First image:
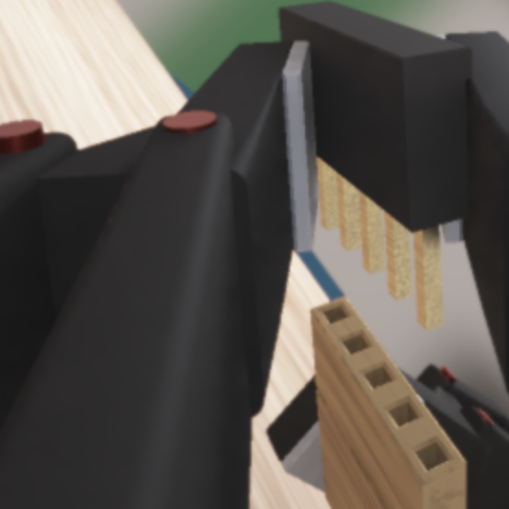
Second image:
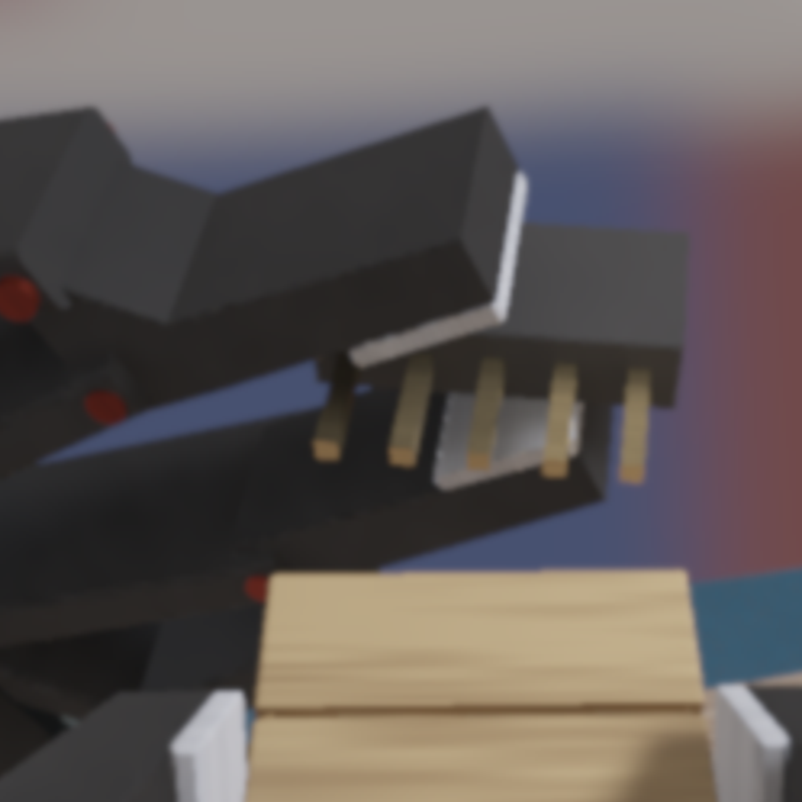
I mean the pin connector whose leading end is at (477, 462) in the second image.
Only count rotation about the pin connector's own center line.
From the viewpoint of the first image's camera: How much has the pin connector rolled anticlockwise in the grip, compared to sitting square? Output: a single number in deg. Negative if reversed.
25
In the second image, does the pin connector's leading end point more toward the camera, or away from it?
toward
